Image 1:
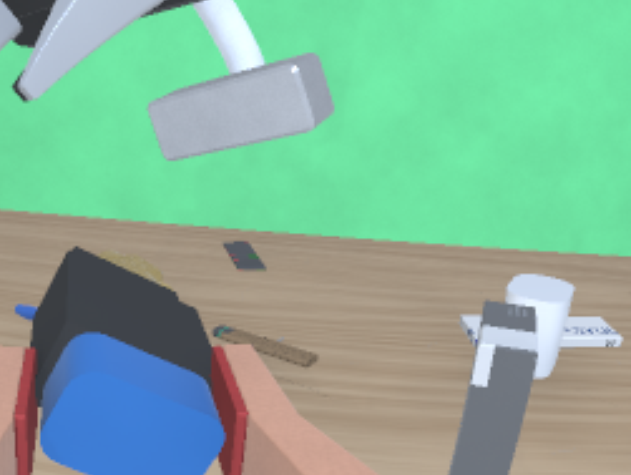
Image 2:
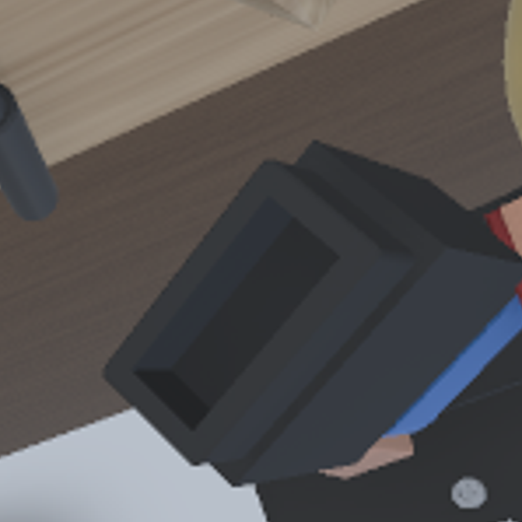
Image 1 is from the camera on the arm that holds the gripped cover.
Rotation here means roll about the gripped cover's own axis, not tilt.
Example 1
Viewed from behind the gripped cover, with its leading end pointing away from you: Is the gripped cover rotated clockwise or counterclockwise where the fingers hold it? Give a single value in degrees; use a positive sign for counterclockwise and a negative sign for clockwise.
-26
